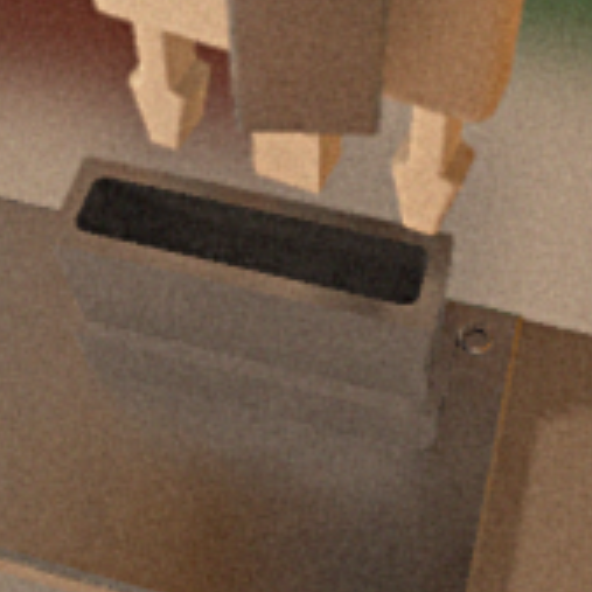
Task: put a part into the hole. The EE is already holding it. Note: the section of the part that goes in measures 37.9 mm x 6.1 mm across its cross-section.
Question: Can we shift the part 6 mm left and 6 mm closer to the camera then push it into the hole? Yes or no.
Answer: No. Swing the part's rear end 3 degrees left and 8 degrees closer to the camera, pivoting on its leading end. Twist it 8 degrees counterclockwise, as seen from its rear end. Then make that move, and guide it straight in.
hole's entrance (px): (249, 238)
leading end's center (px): (298, 167)
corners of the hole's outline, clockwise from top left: (95, 173), (431, 247), (417, 308), (70, 229)
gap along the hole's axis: 4 mm
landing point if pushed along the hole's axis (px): (300, 188)
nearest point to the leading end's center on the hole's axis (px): (246, 218)
